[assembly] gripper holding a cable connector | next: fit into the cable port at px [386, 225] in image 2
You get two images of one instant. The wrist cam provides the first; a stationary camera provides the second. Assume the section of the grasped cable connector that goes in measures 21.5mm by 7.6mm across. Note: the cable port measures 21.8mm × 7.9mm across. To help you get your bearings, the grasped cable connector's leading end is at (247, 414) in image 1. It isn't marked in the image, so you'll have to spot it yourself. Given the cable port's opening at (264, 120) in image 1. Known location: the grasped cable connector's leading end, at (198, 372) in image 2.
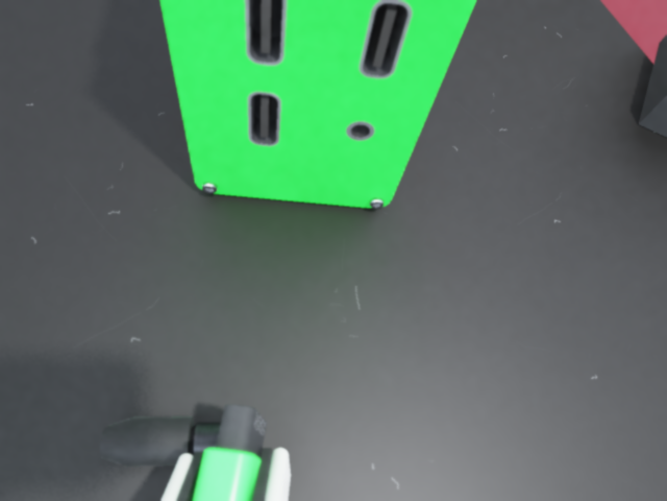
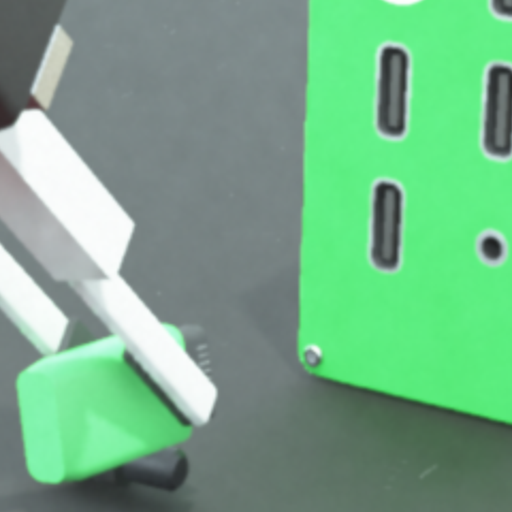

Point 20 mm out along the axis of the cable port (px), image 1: (258, 174)
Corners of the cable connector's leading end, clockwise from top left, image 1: (222, 402), (254, 406), (268, 423), (241, 420)
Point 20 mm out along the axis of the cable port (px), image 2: (342, 243)
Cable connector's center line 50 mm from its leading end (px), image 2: (43, 426)
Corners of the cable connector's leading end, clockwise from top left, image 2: (181, 324), (206, 325), (216, 419), (191, 417)
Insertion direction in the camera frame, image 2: [0.56, -0.30, 0.77]
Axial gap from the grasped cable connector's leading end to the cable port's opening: 83.4 mm
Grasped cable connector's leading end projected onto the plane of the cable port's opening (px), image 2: (394, 285)
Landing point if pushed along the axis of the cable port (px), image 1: (273, 152)

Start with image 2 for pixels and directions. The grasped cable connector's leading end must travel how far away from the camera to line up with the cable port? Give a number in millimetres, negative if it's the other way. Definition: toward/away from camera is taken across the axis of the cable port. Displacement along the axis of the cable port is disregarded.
-4.6

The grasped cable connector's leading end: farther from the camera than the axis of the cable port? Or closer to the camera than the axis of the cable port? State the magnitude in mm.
Farther, 4.6 mm

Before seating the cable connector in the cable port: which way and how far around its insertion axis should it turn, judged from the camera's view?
clockwise 10°

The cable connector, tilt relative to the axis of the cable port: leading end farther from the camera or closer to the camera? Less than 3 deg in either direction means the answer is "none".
Closer

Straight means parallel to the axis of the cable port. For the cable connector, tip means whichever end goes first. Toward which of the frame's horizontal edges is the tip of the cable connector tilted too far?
Toward the bottom edge

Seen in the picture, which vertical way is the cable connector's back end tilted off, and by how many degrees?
Up, 3°
